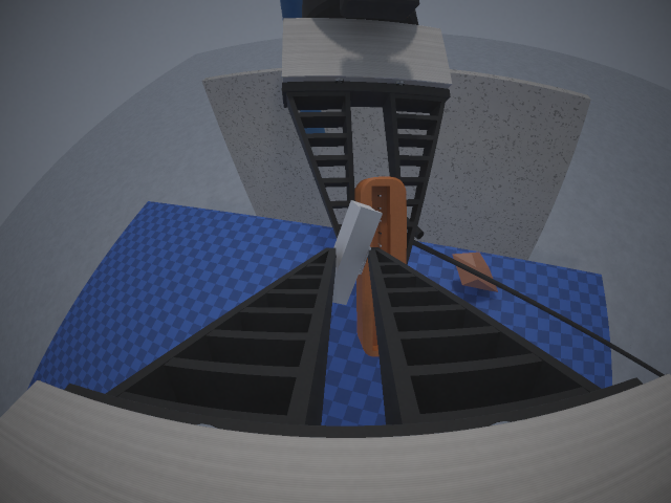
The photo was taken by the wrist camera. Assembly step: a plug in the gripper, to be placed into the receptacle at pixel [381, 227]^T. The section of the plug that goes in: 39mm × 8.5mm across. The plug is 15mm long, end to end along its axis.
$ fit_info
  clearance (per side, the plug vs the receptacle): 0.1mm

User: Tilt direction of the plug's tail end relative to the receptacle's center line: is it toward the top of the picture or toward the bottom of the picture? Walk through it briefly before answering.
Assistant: Leading end at (344, 245)
10 mm back along its center line: (350, 254)
If it were straight, that would be at (347, 249)
The difference has a component of 4.8 px toward the bottom of the picture
At about 2.46 px/mm, that's 4.8 / 2.46 = 2.0 mm
Its tail end leans asin(2.0 / 10) = 12° that way, so its leading end points toward the top of the picture
Answer: Down
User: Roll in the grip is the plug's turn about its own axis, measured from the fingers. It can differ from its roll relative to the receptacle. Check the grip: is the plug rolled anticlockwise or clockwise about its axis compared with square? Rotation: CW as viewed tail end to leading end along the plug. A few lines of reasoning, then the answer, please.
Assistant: Across its leading end, its midline runs from (329, 284) to (360, 202)
Square in the fingers, that would run from (345, 285) to (343, 201)
So it's rolled about 22° clockwise
Answer: Clockwise
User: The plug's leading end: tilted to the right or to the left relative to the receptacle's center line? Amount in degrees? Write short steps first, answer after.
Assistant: Leading end at (344, 245)
10 mm back along its center line: (350, 254)
If it were straight, that would be at (347, 249)
The difference has a component of 2.6 px to the right
At about 2.48 px/mm, that's 2.6 / 2.48 = 1.0 mm
Its tail end leans asin(1.0 / 10) = 6° that way, so its leading end points to the left
Answer: 6° left
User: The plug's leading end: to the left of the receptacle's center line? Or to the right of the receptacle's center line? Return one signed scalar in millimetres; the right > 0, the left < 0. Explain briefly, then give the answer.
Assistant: Leading end at (344, 245), receptacle at (381, 227)
Gap along the axis ≈ 11.6 mm
Pushed straight in, it lands at (341, 241)
Its miss has a component of 40.3 px to the left
Scale that way ≈ 2.11 px/mm
Offset = 40.3 / 2.11 = 19.1 mm
Answer: -19.1
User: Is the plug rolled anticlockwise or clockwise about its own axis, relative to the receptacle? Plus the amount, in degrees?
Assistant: 20° clockwise
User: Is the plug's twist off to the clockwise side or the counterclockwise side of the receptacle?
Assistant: clockwise
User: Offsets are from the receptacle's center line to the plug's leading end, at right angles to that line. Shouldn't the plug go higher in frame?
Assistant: Yes
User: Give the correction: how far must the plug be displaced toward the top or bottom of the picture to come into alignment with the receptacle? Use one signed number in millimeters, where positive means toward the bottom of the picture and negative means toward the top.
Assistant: -6.2 mm
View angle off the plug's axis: 25°
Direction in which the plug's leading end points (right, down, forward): [-0.23, -0.36, 0.91]
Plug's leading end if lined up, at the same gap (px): (387, 230)
